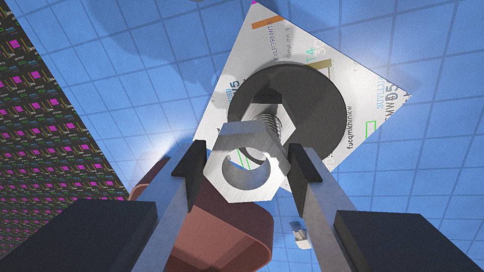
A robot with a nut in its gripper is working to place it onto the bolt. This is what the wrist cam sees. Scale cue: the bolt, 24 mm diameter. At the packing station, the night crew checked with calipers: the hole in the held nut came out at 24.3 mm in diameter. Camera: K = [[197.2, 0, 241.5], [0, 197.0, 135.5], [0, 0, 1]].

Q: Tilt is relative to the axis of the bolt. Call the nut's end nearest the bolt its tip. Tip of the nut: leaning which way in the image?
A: Left
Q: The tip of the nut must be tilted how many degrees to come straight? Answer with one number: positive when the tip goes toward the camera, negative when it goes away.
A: +11°
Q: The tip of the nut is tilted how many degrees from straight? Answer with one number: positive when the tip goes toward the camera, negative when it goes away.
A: -11°
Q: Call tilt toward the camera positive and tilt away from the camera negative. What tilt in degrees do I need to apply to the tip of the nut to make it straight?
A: +11°
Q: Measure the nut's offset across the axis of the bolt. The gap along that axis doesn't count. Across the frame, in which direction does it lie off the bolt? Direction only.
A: left
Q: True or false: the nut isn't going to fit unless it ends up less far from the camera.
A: False
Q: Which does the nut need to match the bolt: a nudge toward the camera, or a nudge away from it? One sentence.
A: It needs a nudge away from the camera.
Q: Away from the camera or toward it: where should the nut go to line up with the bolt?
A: Away from it
